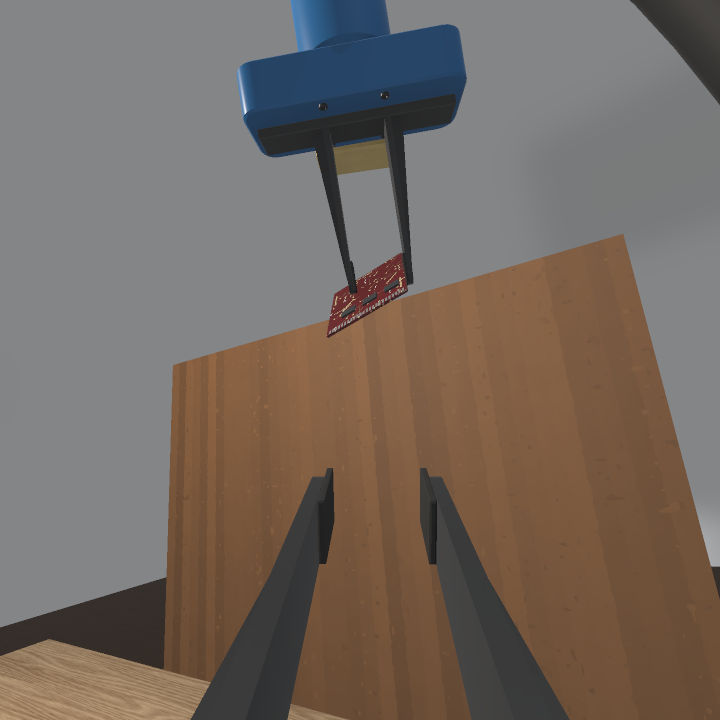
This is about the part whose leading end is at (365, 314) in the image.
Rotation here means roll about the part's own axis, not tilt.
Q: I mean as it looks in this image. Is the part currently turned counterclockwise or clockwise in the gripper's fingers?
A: counterclockwise
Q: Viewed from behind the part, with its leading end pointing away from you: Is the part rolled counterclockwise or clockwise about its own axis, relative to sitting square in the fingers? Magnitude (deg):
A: 25° clockwise
